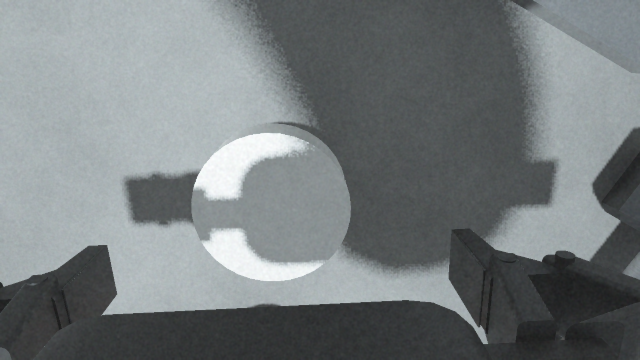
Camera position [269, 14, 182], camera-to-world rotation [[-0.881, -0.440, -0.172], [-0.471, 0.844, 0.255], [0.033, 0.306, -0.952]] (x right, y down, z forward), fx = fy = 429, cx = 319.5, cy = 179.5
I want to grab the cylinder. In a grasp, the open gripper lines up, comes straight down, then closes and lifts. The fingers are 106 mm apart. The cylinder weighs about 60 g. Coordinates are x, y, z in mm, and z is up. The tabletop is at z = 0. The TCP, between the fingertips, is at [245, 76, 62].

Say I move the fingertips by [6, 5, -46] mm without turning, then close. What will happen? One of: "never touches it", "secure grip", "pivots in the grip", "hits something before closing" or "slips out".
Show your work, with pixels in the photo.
Open fingertips: [141, 217] and [395, 205]
Their height above the table: 16 mm
Way in: clear.
The fingers overlap it by 5 mm from their tips.
Width at the pads: 63 mm
Once gripped, the pads press on it head-on.
Weight: about 60 g
Center of mass: [273, 202], 2 mm horizontally from the middle of where it's gripped
The pads can hold that.
Answer: secure grip
